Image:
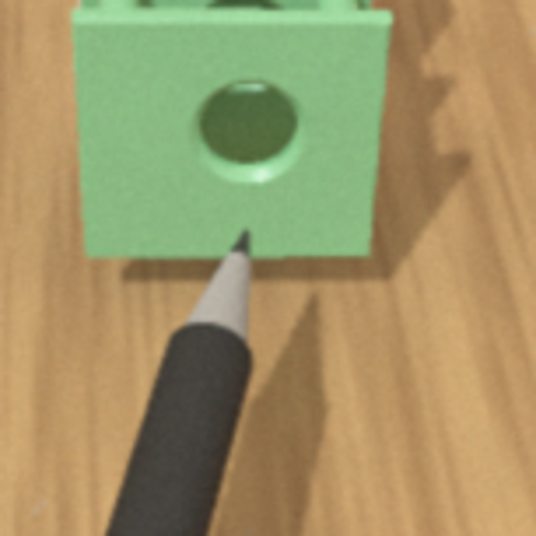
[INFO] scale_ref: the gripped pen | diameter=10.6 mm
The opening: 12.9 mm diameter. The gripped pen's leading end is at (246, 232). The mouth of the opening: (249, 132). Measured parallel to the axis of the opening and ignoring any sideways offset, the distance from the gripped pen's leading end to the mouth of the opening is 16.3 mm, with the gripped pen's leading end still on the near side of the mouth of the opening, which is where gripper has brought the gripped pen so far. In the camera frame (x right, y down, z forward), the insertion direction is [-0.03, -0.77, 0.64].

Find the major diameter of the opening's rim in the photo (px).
99
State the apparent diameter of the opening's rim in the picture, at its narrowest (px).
87
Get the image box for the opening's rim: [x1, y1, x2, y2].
[200, 88, 298, 175]
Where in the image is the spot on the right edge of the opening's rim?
(298, 129)
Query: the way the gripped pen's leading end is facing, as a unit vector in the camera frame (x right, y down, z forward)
[0.18, -0.75, 0.63]
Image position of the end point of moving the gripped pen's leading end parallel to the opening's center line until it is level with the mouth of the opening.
(242, 158)
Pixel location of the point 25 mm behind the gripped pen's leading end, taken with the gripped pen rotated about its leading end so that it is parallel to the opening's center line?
(253, 363)
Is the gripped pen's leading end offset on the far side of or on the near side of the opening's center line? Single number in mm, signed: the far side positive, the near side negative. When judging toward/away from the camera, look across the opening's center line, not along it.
+3.7
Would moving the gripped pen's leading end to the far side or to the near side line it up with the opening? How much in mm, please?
3.7 mm to the near side
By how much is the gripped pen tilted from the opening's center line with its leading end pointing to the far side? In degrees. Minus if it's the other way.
+0.9
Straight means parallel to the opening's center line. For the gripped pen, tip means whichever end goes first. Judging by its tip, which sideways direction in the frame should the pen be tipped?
Left
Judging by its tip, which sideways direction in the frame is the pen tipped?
Right
